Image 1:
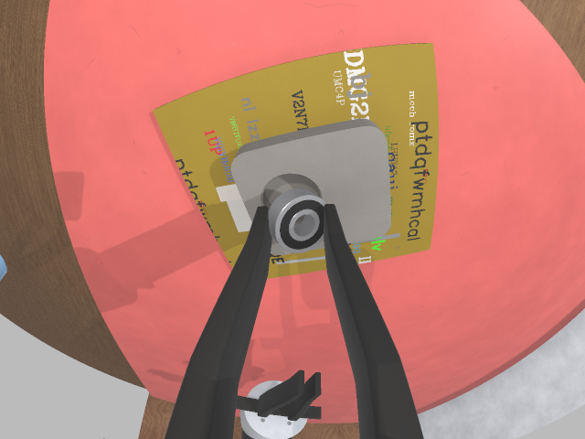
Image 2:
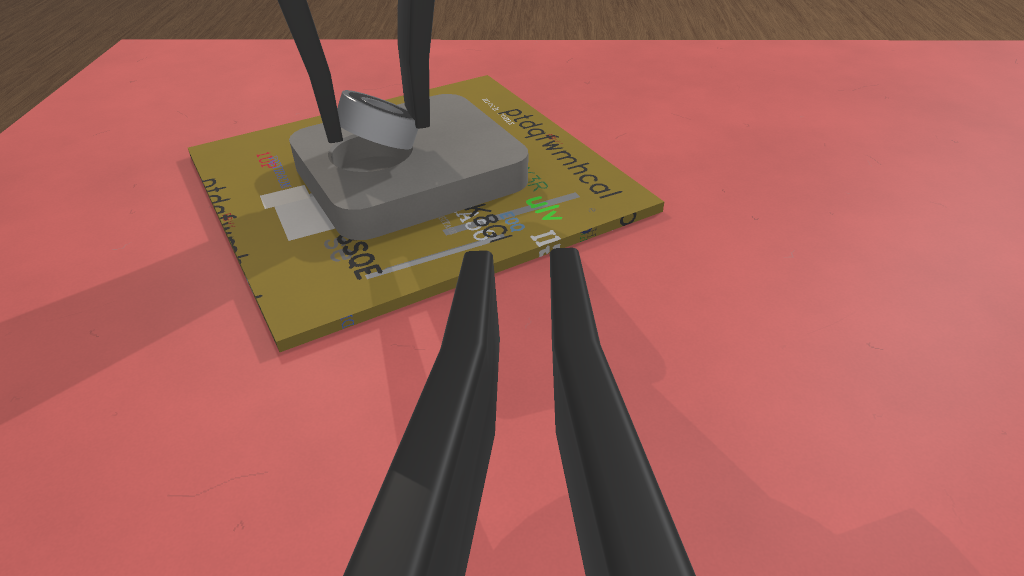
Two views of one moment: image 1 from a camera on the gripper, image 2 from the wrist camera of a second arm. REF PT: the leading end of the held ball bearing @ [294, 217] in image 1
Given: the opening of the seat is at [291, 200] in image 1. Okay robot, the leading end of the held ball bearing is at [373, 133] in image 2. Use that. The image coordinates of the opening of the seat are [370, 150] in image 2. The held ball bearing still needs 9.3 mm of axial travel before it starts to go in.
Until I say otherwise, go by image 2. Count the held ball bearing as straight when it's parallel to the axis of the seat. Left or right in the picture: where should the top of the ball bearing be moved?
Left
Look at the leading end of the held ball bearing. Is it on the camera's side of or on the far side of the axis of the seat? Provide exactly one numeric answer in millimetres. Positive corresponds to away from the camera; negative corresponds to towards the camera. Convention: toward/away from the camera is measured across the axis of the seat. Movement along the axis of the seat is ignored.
-4.0
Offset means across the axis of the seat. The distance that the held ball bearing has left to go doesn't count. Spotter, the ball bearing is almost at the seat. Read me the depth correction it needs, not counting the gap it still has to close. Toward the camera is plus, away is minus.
-4.0 mm
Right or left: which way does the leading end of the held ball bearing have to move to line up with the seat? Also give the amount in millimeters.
left, 2.2 mm
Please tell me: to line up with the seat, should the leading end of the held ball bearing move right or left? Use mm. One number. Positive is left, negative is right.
2.2
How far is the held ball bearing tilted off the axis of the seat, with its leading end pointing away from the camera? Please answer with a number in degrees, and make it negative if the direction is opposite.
-14.6
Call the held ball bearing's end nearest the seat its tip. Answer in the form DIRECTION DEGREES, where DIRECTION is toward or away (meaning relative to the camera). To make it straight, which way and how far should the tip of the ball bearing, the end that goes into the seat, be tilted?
away 14.6
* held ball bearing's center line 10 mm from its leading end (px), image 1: [303, 224]
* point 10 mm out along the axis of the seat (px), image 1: [290, 211]
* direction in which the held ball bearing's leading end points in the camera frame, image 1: [-0.43, -0.37, 0.82]
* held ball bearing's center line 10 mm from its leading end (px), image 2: [381, 109]
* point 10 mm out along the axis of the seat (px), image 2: [367, 128]
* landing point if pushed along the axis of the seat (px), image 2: [376, 154]
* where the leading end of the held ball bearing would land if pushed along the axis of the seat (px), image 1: [294, 207]
